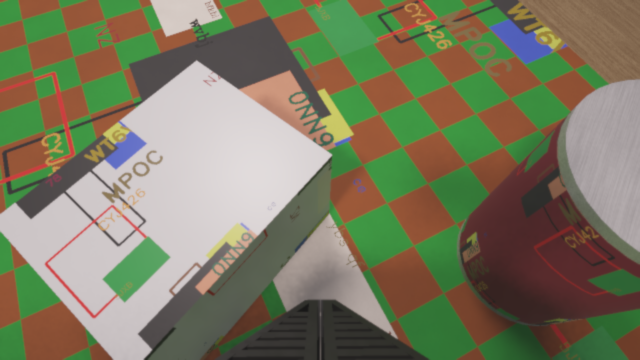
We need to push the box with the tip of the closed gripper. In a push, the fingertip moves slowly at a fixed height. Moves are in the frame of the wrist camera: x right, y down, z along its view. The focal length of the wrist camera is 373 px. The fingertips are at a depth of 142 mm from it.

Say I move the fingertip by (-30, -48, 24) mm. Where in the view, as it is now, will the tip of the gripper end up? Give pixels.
(252, 190)

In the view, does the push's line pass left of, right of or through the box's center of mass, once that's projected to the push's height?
Right of it

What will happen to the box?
It slides, and turns counterclockwise by about 20° (seen from above).

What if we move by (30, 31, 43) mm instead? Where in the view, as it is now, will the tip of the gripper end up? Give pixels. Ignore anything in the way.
(380, 347)

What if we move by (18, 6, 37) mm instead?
(356, 301)

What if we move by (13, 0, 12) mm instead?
(351, 306)

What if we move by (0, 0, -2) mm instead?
(320, 319)

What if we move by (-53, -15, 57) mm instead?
(220, 250)

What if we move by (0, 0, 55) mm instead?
(320, 278)
